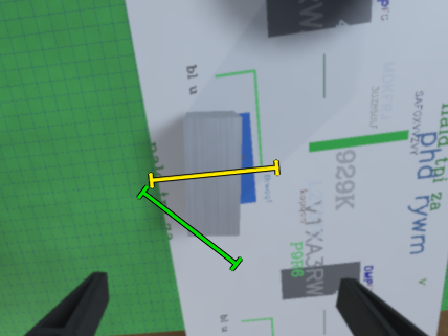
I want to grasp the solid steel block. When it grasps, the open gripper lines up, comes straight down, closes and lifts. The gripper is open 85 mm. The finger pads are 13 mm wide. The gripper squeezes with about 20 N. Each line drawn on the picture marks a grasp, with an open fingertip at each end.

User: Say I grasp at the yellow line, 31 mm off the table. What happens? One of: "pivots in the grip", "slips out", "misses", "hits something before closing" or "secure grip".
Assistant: secure grip
